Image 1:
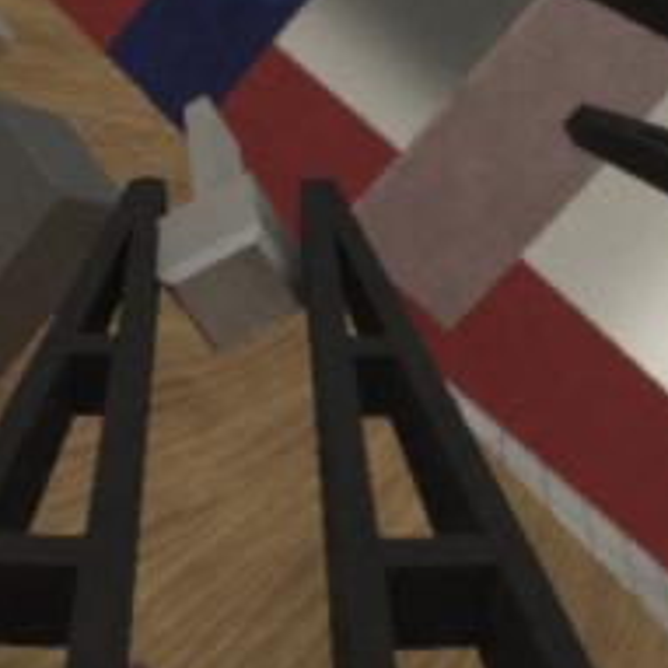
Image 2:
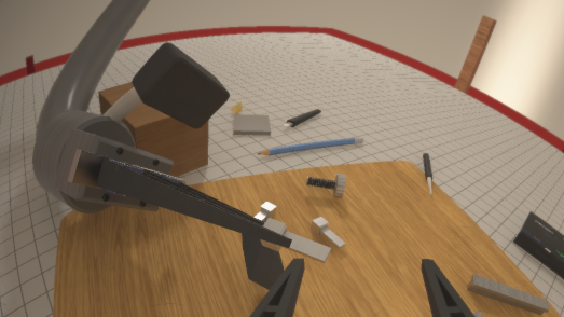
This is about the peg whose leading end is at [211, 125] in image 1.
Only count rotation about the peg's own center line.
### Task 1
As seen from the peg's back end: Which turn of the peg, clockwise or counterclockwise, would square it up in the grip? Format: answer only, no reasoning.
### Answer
clockwise
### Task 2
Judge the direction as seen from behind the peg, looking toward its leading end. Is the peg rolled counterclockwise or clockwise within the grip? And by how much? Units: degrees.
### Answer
counterclockwise, 30°
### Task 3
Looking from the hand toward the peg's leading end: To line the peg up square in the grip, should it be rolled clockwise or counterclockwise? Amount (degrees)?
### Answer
clockwise, 30°
